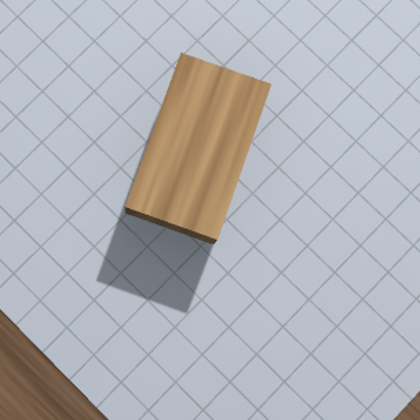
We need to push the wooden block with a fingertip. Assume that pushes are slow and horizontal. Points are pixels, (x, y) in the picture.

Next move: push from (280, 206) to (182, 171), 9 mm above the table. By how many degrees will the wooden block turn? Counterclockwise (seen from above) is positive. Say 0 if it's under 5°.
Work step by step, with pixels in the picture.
In the picture, it goes mostly left.
The center of mass is at (197, 149).
The push's line passes below the center of mass.
Pushing left, below the center of mass, turns it clockwise.
Answer: -18
